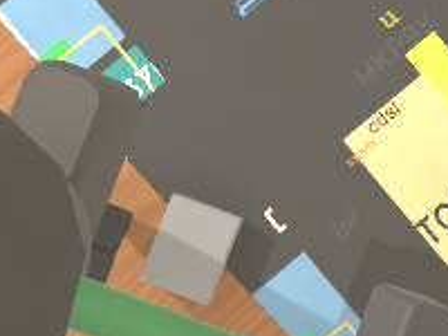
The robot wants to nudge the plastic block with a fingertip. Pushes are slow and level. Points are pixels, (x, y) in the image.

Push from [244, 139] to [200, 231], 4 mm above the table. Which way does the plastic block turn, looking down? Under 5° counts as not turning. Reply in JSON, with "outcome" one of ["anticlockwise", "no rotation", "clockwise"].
{"outcome": "no rotation"}
